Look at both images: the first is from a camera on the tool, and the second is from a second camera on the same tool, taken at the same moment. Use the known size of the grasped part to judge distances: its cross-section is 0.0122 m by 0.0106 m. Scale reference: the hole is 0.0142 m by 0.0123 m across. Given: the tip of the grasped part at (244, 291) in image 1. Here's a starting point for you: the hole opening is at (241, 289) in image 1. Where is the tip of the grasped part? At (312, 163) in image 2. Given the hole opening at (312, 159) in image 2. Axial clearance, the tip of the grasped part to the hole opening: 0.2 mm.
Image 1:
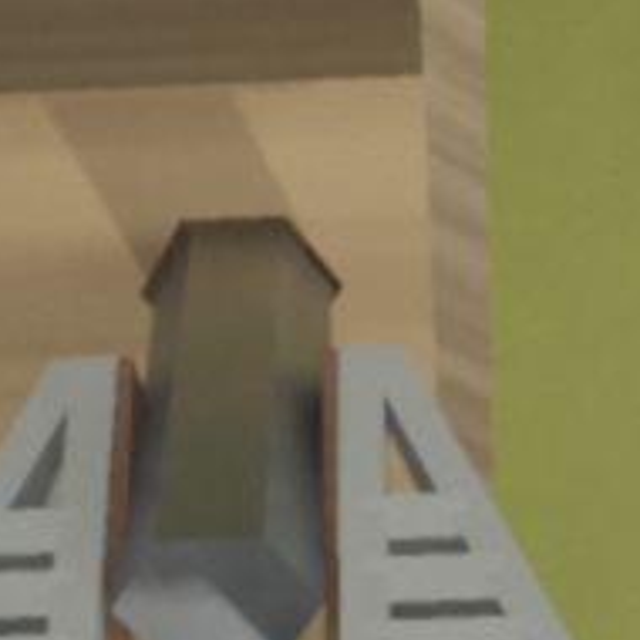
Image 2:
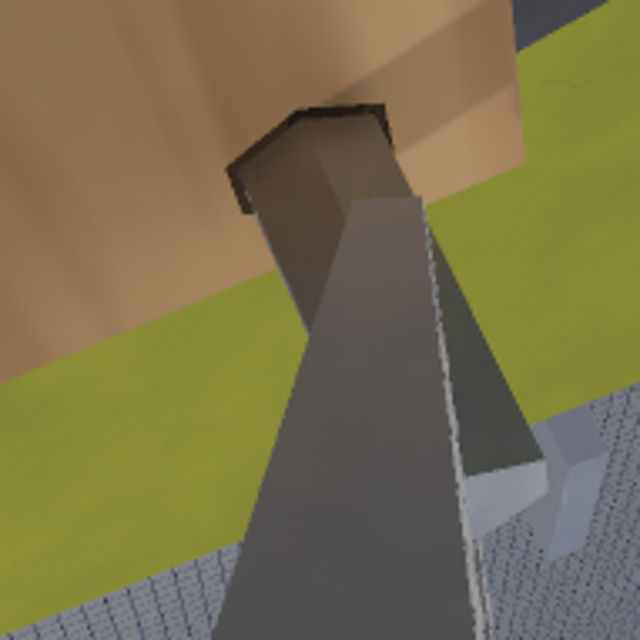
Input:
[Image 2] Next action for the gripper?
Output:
It's lined up and straight, so push it straight in.
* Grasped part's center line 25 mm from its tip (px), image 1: (222, 552)
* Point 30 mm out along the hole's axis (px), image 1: (214, 612)
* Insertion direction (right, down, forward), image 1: [-0.02, -0.59, 0.81]
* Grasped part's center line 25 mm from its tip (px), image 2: (448, 453)
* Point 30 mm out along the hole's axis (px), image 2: (478, 515)
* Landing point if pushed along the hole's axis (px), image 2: (311, 161)
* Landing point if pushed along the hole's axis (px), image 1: (244, 290)

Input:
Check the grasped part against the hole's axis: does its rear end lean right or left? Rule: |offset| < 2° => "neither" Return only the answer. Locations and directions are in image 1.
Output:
neither
